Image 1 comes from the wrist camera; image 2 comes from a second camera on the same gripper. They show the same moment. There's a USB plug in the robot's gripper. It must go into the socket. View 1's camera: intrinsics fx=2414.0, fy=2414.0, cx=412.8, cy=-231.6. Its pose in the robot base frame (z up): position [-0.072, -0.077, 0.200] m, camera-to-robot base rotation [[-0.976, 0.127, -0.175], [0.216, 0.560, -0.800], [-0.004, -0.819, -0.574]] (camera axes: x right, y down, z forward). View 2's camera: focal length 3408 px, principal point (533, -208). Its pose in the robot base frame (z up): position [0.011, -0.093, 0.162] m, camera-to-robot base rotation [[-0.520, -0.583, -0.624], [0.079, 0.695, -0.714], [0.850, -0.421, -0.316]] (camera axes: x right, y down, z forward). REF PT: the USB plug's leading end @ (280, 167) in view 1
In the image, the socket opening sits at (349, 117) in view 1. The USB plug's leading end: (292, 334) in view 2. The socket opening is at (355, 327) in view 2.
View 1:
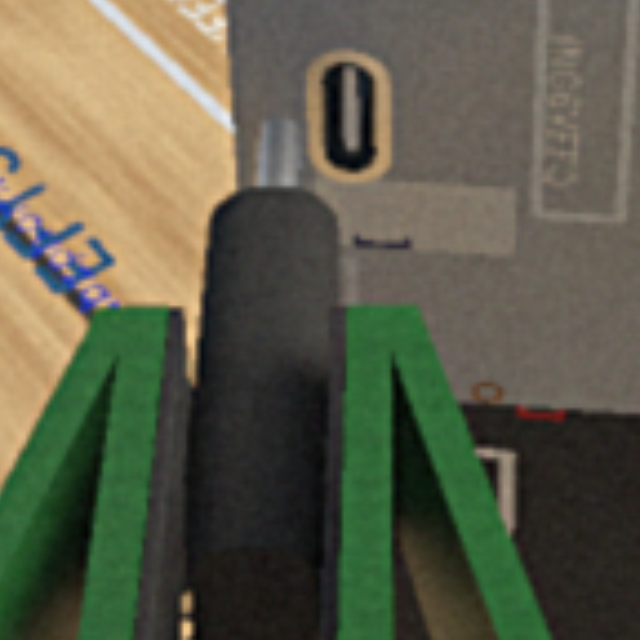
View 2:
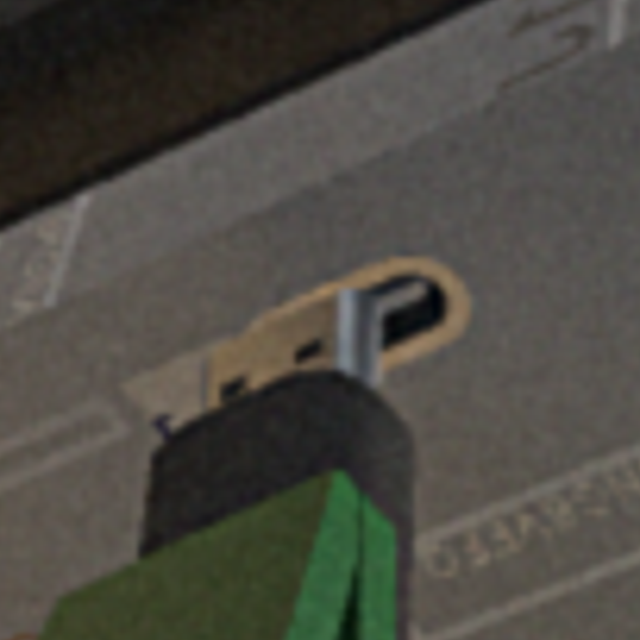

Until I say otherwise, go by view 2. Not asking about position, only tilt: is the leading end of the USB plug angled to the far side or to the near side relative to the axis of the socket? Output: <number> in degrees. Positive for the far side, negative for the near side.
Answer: -2
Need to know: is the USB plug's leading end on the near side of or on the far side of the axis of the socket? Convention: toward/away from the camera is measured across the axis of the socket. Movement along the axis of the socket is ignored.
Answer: Near side
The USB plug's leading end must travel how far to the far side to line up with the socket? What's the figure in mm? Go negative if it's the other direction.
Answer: 3
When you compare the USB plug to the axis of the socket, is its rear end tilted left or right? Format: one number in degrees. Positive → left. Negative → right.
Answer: -6
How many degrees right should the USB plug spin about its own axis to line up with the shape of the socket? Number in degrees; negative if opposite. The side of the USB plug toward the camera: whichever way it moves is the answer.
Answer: 0
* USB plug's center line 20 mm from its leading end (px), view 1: (264, 427)
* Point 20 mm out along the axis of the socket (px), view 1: (306, 374)
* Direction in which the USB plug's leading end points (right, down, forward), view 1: [0.00, -0.54, 0.84]
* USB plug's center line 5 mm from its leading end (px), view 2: (286, 417)
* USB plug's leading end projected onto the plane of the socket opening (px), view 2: (308, 269)
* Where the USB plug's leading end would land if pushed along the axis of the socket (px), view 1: (290, 115)
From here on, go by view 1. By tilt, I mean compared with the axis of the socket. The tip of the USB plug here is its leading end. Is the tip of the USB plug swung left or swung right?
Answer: It's swung left.
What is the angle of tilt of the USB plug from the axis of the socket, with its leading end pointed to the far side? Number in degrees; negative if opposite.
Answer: 3
